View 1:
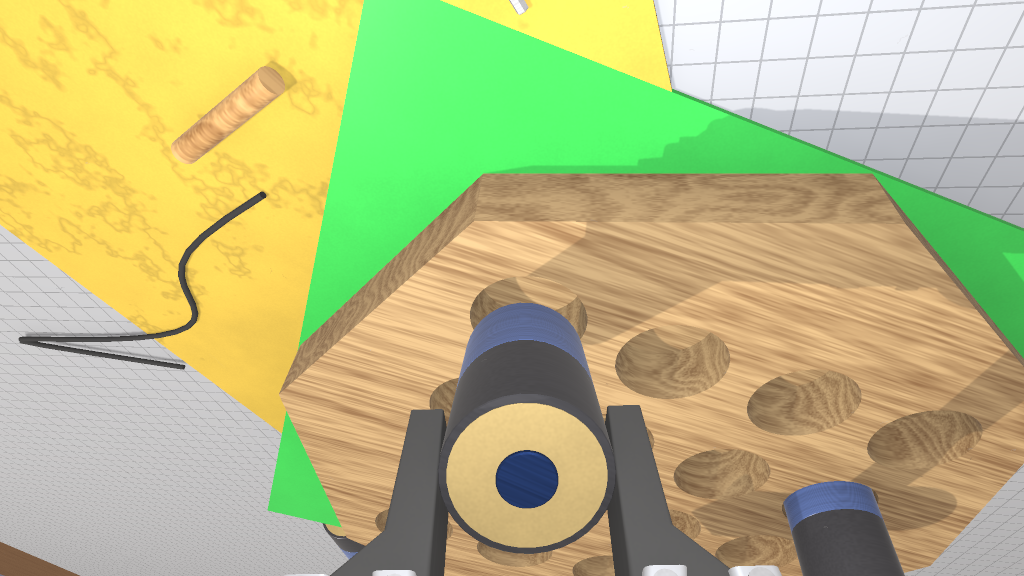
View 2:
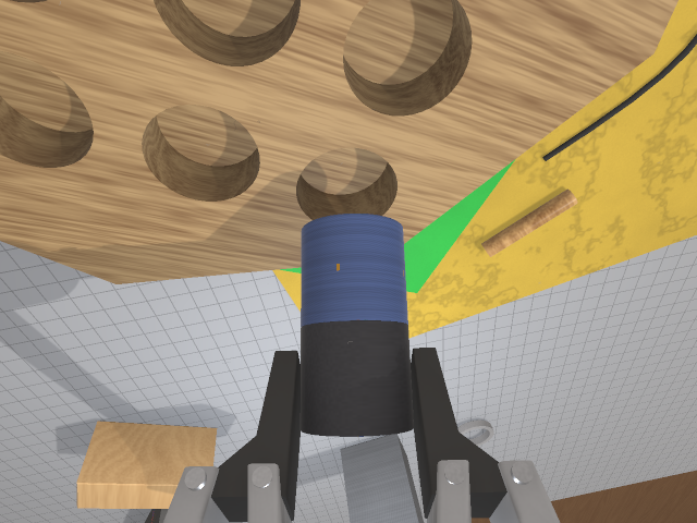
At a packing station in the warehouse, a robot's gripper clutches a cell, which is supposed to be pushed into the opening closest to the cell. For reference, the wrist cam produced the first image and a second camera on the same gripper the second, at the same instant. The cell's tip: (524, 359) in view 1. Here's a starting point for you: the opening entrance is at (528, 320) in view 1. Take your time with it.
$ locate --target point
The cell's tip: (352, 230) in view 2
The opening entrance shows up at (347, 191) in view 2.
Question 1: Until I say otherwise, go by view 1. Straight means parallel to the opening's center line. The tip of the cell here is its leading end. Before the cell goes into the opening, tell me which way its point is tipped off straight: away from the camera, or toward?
Away
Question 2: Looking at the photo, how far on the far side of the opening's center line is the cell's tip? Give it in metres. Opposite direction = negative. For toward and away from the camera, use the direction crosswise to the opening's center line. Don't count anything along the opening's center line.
-0.002
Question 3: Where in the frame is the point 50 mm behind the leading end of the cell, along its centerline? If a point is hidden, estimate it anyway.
(526, 448)
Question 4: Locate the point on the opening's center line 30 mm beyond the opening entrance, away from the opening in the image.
(522, 400)
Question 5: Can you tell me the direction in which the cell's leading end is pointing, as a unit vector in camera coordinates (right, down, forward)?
[0.01, -0.24, 0.97]
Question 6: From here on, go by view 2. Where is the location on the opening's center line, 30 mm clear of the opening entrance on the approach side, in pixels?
(355, 253)
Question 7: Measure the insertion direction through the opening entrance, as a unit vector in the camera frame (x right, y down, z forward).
[-0.09, -0.73, 0.67]
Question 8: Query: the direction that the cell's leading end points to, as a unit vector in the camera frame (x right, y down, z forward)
[-0.02, -0.97, 0.25]
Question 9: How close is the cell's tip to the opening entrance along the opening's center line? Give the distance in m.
0.017 m
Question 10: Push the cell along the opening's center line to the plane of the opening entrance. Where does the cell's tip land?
(347, 196)
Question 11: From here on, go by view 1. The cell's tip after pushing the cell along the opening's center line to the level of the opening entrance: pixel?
(527, 315)
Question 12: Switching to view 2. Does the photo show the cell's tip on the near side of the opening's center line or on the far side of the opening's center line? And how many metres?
far side, 0.002 m
